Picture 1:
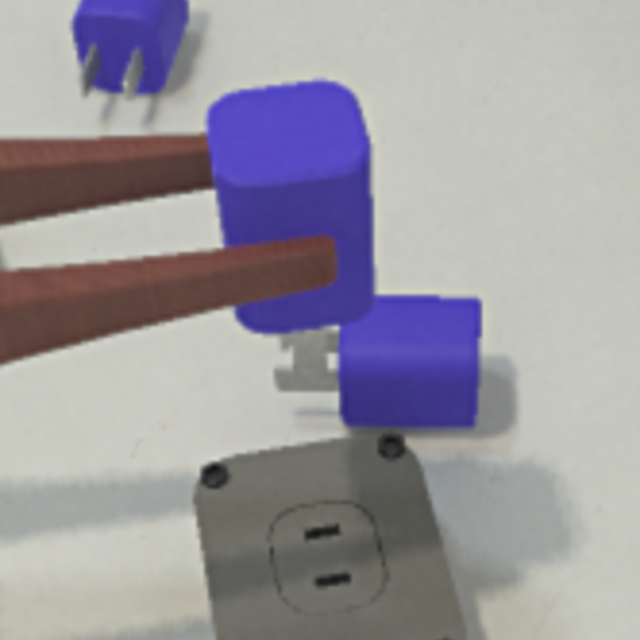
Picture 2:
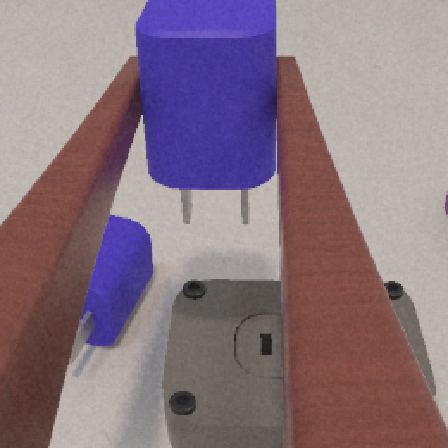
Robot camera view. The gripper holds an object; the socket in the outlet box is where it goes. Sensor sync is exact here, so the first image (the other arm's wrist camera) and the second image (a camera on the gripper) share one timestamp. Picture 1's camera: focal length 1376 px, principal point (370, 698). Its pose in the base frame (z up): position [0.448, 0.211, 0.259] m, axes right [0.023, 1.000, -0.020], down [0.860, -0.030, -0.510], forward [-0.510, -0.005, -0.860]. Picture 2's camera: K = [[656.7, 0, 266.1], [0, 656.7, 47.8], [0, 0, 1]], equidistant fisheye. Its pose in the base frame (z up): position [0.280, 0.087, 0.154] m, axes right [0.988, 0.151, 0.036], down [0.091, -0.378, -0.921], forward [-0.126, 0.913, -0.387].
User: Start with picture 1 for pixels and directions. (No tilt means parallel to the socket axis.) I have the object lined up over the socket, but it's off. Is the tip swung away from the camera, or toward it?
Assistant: Toward the camera.
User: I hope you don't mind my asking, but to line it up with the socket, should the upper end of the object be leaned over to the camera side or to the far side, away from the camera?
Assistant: Camera side
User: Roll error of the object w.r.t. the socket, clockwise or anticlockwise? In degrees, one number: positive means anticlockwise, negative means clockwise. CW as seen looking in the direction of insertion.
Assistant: -1
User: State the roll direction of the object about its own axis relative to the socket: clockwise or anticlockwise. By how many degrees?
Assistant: Clockwise, 1 degree
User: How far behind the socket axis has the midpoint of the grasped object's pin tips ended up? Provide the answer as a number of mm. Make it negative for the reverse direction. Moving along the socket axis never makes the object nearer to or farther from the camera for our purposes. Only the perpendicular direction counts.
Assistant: 18.6
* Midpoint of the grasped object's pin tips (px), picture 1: (306, 350)
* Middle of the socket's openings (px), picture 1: (327, 555)
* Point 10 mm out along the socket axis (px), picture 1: (325, 526)
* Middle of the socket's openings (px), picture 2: (291, 344)
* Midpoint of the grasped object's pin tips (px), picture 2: (216, 216)
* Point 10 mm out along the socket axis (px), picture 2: (293, 318)
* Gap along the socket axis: 41.0 mm
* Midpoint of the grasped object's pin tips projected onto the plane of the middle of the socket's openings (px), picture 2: (218, 340)
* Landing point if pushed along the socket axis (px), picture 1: (317, 487)
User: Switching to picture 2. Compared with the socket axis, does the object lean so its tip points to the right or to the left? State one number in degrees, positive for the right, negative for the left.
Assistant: 2
